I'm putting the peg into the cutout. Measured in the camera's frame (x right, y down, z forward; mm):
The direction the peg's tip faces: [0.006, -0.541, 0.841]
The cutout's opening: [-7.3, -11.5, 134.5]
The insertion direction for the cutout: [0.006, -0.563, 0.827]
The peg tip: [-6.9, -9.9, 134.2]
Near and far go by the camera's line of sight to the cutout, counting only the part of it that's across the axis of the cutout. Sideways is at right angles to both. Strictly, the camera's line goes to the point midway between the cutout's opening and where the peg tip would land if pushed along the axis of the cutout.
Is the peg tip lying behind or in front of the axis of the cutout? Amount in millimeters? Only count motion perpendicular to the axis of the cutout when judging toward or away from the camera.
Behind, 1.0 mm
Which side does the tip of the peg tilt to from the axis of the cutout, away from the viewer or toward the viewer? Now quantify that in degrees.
Away, 1 degree
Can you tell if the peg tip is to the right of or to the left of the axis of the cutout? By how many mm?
Right, 0.6 mm
